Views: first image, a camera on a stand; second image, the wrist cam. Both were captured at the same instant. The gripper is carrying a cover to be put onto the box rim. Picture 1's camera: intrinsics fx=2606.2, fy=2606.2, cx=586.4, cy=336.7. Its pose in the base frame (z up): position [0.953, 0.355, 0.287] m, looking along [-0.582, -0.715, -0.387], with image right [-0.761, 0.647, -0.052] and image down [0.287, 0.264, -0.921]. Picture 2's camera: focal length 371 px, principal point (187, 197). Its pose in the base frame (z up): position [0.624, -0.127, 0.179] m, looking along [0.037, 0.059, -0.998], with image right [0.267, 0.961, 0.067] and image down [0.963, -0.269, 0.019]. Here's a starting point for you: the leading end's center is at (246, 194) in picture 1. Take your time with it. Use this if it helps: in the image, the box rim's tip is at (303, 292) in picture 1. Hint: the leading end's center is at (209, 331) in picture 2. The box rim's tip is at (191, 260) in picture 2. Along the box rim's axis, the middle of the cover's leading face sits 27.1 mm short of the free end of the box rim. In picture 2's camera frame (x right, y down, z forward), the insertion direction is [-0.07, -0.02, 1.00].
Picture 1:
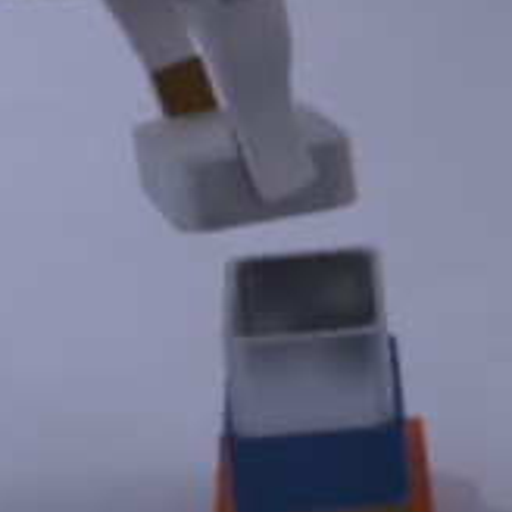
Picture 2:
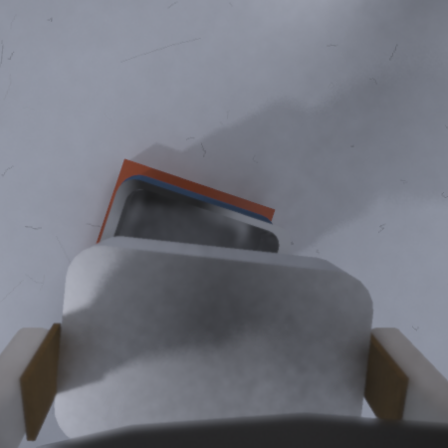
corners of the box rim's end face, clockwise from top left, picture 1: (226, 256), (378, 243), (387, 331), (221, 346)
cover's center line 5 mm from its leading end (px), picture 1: (243, 173)
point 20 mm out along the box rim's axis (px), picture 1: (295, 211)
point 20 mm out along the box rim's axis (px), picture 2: (197, 275)
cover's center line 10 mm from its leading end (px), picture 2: (209, 349)
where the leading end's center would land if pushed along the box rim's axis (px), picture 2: (198, 298)
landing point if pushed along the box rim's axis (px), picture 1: (258, 305)
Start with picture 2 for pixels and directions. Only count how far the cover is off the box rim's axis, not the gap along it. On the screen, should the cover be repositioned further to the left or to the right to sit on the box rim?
It should be repositioned further to the left.
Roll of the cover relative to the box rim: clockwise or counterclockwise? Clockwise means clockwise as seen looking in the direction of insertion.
counterclockwise
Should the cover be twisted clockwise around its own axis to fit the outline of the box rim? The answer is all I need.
yes
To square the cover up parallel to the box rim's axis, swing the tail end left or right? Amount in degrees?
7° right
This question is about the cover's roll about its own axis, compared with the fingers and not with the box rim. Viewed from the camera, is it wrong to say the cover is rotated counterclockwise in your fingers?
Yes
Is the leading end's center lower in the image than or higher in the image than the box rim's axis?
lower
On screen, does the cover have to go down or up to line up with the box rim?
Up
